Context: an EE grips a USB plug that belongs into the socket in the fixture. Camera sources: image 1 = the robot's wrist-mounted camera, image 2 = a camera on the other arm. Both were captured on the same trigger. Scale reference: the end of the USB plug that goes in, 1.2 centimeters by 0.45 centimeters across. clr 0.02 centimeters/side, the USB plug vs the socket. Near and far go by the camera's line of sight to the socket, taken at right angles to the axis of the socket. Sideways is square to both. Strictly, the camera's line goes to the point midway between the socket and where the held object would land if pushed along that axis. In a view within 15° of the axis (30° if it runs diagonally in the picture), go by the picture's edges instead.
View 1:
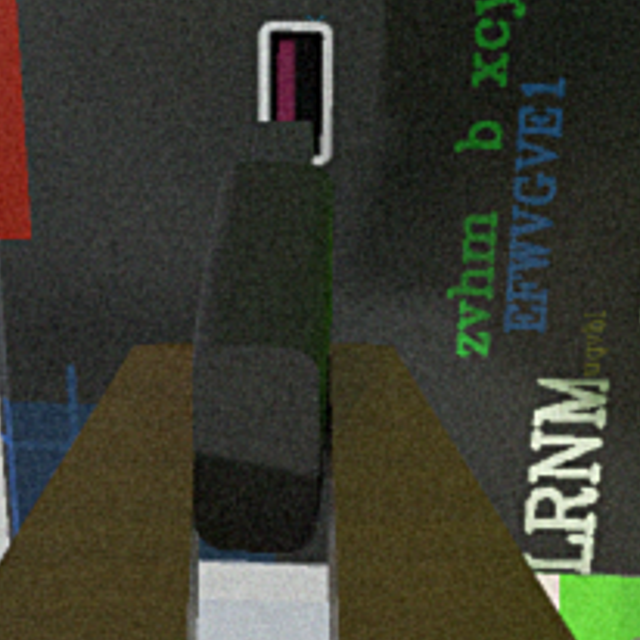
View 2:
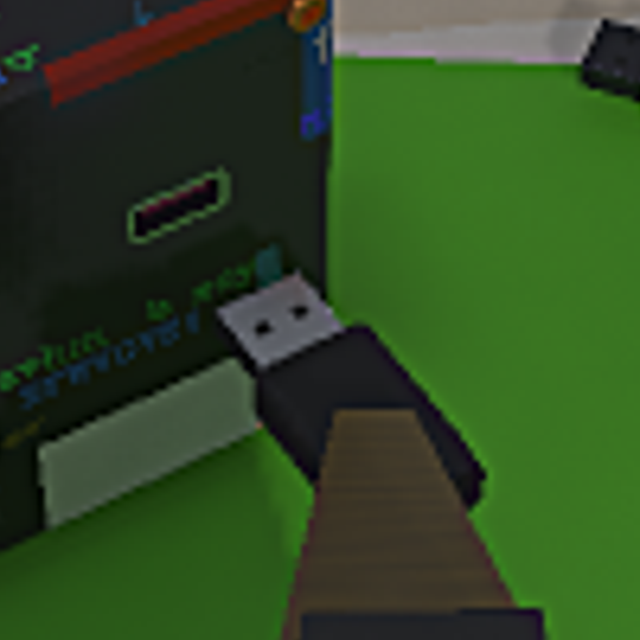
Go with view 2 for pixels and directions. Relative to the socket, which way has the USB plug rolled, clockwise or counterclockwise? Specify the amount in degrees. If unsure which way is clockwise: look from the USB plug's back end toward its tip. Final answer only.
0.0°
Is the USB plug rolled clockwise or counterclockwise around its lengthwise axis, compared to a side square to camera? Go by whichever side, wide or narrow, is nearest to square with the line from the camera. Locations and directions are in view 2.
clockwise
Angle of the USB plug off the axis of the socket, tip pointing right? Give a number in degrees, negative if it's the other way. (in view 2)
0.1
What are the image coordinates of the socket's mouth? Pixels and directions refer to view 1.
[295, 94]
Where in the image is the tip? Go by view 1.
[285, 186]
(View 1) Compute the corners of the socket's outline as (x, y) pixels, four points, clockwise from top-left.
[268, 29], [324, 30], [321, 157], [268, 155]
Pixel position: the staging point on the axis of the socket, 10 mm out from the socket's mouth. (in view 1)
[290, 141]
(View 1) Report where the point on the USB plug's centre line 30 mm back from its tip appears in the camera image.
[262, 386]
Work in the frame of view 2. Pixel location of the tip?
[256, 302]
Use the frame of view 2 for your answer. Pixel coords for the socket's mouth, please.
[178, 206]
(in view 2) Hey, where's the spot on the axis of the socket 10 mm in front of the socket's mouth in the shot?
[219, 256]
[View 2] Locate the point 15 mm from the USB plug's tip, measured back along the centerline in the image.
[322, 383]
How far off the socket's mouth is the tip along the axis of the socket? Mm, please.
18.9 mm
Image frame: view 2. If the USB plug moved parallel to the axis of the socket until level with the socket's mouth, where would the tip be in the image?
[178, 206]
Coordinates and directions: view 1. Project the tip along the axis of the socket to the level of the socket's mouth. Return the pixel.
[295, 94]
